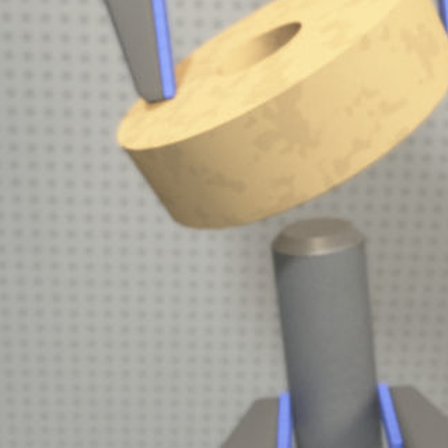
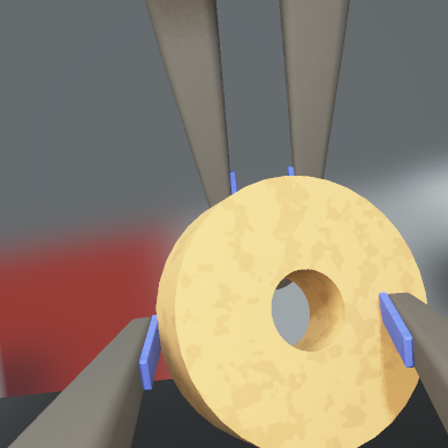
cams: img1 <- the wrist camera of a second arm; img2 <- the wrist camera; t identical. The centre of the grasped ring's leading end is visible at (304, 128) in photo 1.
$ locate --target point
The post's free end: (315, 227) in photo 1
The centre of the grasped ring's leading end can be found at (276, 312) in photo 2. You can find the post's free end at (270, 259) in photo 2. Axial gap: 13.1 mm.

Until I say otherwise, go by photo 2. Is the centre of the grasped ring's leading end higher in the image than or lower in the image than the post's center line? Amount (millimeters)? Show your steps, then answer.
Leading end at (276, 312), post at (270, 259)
Gap along the axis ≈ 13.1 mm
Pushed straight on, it lands at (274, 300)
Its miss has a component of 40.4 px toward the bottom of the picture
Scale that way ≈ 4.65 px/mm
Offset = 40.4 / 4.65 = 8.7 mm
=> 8.7 mm lower

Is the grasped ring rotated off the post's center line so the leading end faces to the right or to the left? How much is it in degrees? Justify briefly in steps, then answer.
Leading end at (276, 312)
10 mm back along its center line: (298, 310)
If it were straight, that would be at (278, 323)
The difference has a component of 20.4 px to the right
At about 5.61 px/mm, that's 20.4 / 5.61 = 3.6 mm
Its rear end leans asin(3.6 / 10) = 21° that way, so its leading end points to the left
=> 21° left

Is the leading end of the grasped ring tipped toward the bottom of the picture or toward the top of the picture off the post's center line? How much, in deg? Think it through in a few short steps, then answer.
Leading end at (276, 312)
10 mm back along its center line: (298, 310)
If it were straight, that would be at (278, 323)
The difference has a component of 12.4 px toward the top of the picture
At about 5.55 px/mm, that's 12.4 / 5.55 = 2.2 mm
Its rear end leans asin(2.2 / 10) = 13° that way, so its leading end points toward the bottom of the picture
=> 13° down

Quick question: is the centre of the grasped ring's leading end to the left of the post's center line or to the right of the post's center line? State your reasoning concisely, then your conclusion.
Leading end at (276, 312), post at (270, 259)
Gap along the axis ≈ 13.1 mm
Pushed straight on, it lands at (274, 300)
Its miss has a component of 3.7 px to the right
Scale that way ≈ 4.69 px/mm
Offset = 3.7 / 4.69 = 0.8 mm
=> right
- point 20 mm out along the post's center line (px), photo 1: (301, 89)
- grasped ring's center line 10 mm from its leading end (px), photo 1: (272, 72)
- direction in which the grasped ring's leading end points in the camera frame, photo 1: [0.50, 0.78, 0.39]
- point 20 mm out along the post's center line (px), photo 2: (273, 272)
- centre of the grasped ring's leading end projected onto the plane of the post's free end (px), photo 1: (313, 211)

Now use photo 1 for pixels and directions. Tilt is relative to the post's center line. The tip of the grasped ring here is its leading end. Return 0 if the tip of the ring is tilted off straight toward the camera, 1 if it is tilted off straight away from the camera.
1

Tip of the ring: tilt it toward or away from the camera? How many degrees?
Toward, 12°

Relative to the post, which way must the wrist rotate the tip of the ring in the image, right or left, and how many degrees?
Left, 22 degrees

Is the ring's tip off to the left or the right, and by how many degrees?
The right, 22°
